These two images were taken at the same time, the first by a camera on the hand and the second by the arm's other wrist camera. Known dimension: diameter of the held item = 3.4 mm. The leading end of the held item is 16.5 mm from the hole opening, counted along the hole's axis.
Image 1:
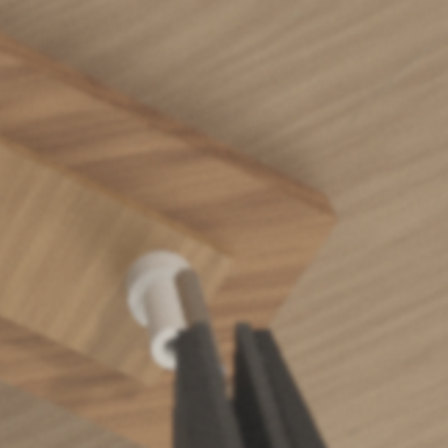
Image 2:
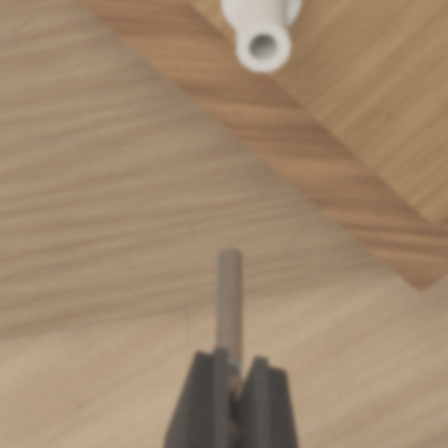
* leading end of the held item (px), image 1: (185, 277)
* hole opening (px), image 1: (175, 348)
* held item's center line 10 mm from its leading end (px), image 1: (197, 319)
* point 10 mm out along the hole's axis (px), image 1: (184, 388)
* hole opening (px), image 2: (263, 47)
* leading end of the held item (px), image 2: (229, 255)
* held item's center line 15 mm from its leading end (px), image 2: (229, 331)
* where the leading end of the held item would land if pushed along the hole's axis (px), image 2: (229, 184)
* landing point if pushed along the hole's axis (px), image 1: (169, 217)
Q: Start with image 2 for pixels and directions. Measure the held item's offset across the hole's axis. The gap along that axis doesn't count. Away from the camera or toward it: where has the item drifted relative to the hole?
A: Away from it
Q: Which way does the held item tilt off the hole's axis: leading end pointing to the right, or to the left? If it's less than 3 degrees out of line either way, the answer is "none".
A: none
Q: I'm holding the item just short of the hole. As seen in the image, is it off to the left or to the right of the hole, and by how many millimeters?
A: To the left, 5 mm
